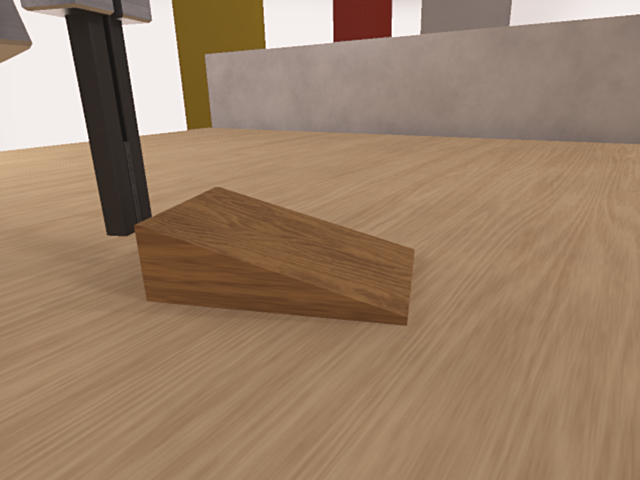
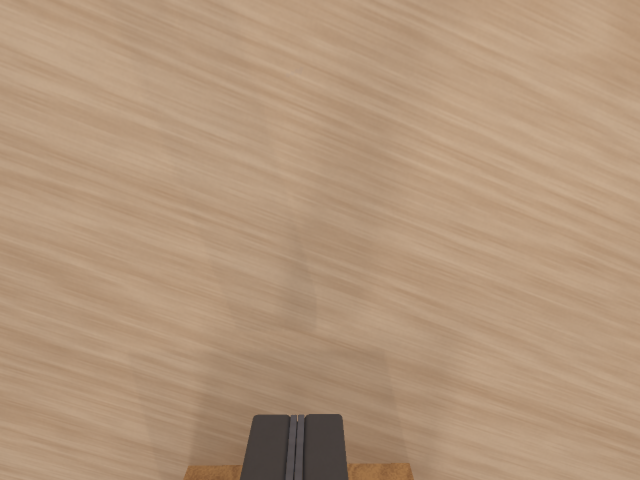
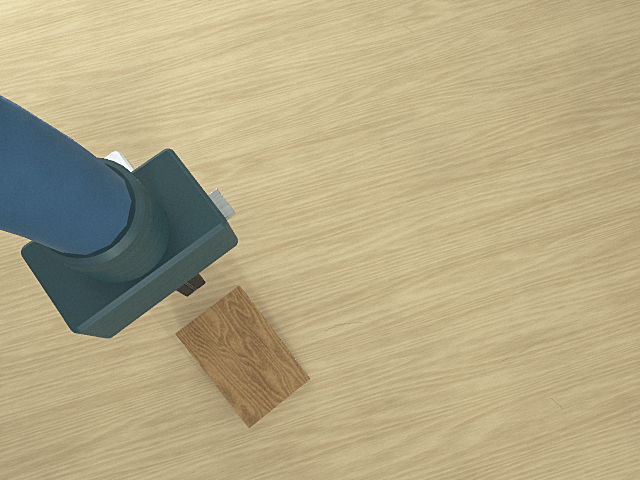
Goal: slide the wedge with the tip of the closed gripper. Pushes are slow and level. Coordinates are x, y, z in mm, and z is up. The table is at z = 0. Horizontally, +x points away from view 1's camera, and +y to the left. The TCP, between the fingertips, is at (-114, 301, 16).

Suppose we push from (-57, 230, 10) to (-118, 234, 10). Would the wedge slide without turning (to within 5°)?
No.
